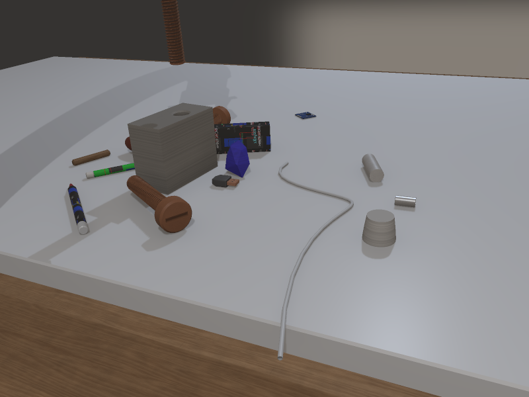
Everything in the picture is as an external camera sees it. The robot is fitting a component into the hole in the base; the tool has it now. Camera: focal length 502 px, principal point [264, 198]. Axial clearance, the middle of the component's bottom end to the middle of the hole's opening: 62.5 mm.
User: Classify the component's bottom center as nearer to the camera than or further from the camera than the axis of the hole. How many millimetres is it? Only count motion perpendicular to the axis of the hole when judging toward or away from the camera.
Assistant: Unclear from this view: probably between 12 mm nearer and 8 mm further. I'd look again from closer, or from another side.
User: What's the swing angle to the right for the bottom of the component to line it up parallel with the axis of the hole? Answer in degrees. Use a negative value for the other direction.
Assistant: -1
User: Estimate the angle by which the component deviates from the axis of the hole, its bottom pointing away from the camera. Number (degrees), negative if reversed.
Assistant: 5
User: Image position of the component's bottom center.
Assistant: [177, 63]
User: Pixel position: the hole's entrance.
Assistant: [181, 113]
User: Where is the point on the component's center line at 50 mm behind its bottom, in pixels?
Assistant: [171, 21]
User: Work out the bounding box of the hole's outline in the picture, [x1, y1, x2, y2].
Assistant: [172, 110, 189, 115]
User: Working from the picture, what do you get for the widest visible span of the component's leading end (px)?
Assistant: 15 px
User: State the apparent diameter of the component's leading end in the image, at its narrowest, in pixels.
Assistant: 4 px
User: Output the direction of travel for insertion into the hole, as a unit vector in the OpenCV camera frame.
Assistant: [0.04, 0.90, 0.44]
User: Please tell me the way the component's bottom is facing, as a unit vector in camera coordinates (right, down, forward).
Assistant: [0.04, 0.85, 0.52]
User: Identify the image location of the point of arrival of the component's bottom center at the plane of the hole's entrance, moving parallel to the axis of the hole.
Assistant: [183, 112]
